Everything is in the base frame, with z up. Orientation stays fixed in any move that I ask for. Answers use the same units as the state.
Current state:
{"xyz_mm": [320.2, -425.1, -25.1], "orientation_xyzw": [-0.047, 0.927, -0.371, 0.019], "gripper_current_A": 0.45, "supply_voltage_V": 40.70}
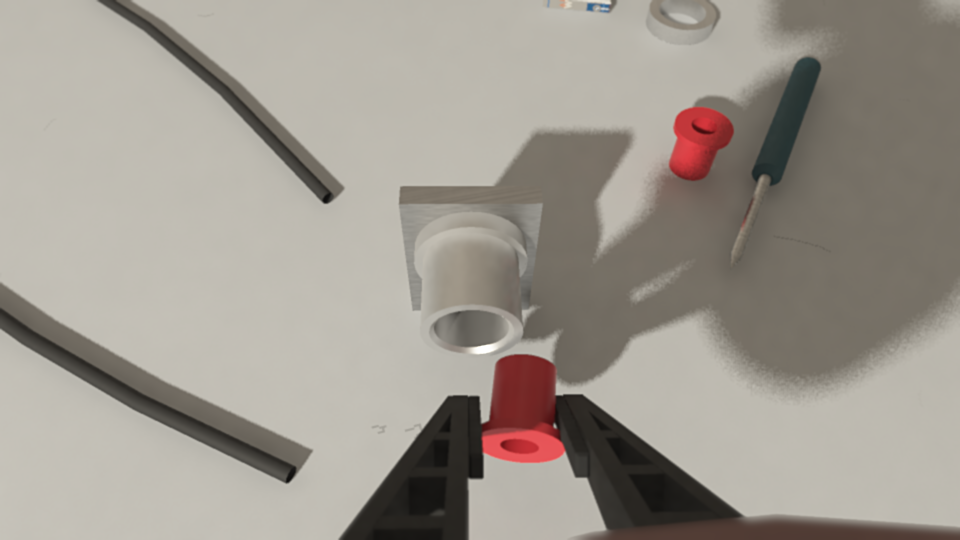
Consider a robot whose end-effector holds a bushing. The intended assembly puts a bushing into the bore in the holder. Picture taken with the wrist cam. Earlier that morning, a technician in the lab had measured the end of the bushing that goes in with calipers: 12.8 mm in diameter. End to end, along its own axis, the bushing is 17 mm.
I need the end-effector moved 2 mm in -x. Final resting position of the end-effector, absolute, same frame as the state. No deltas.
[318.2, -425.1, -25.1]
